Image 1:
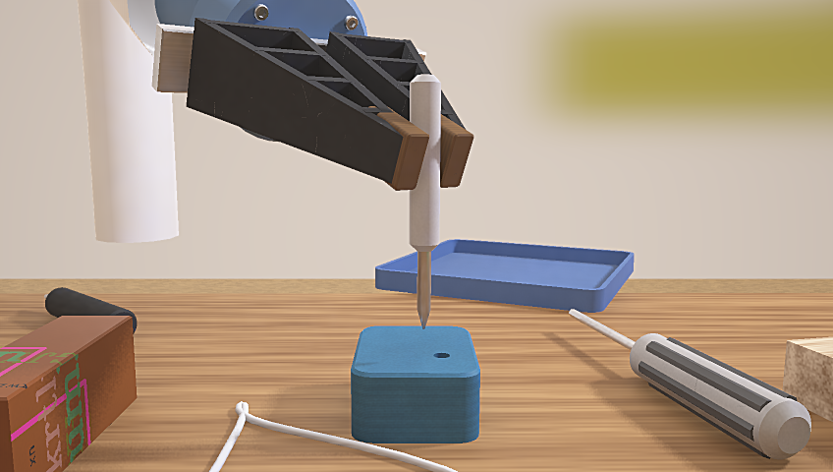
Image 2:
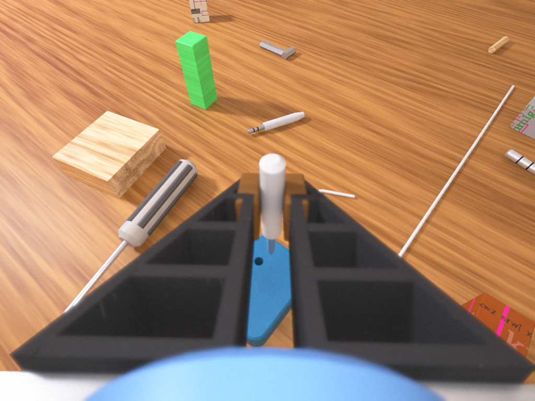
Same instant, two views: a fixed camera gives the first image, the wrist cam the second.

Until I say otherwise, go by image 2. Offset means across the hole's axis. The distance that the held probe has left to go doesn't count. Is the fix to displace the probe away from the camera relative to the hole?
Yes
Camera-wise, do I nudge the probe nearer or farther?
farther
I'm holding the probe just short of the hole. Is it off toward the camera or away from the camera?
It's off toward the camera.
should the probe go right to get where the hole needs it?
no
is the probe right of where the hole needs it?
yes
